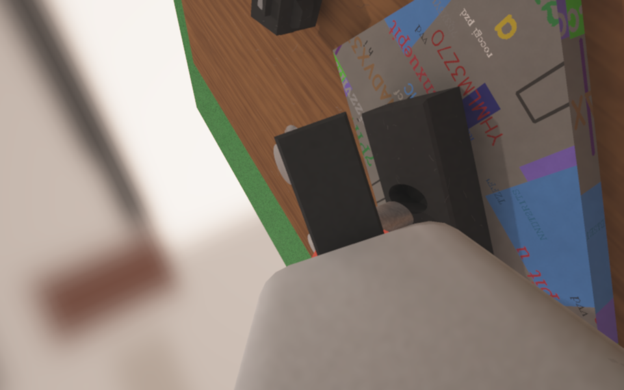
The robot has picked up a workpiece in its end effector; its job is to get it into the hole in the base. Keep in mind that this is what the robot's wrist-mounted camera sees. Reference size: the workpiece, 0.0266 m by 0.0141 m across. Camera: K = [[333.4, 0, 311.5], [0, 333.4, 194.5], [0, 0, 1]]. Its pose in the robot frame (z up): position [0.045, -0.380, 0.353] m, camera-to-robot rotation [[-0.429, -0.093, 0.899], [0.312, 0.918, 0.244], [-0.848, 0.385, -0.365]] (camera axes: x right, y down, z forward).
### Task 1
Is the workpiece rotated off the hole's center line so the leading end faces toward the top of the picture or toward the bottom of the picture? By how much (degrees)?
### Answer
Down, 5 degrees

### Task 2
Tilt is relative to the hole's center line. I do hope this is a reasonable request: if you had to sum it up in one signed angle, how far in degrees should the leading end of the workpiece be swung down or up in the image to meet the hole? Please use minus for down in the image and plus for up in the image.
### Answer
+5°

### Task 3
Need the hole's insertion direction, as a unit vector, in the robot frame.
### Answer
[0.00, 0.00, -1.00]

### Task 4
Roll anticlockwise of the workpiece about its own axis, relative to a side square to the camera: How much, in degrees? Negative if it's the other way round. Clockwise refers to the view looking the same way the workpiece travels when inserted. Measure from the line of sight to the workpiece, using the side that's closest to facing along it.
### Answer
-21

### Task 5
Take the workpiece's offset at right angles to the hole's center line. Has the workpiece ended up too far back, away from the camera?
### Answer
Yes

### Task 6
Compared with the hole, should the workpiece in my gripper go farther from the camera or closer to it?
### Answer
It should go closer to the camera.

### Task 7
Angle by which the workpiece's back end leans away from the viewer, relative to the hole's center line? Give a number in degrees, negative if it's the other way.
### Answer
4

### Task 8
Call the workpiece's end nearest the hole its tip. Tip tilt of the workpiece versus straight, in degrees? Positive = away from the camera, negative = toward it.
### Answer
-4°

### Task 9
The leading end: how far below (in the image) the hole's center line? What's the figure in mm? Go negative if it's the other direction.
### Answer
4.8

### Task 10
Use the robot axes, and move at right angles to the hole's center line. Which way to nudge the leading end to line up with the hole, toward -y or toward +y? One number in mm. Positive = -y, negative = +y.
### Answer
5.3

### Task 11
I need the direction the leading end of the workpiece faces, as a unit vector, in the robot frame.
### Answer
[-0.10, 0.05, -0.99]

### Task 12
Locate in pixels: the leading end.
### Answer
x=397, y=213

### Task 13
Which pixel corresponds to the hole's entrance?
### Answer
x=406, y=198

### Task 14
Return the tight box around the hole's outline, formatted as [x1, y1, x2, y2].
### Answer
[388, 184, 427, 213]

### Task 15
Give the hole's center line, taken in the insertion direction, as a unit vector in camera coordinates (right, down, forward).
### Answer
[0.85, -0.39, 0.36]

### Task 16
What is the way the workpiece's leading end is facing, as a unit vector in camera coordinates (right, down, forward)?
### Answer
[0.90, -0.33, 0.28]

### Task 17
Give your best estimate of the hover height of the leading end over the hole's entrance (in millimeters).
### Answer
8.2 mm

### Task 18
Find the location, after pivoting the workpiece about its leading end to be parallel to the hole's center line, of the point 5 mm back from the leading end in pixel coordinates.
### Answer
x=390, y=217

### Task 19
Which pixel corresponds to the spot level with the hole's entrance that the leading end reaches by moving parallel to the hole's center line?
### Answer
x=409, y=207
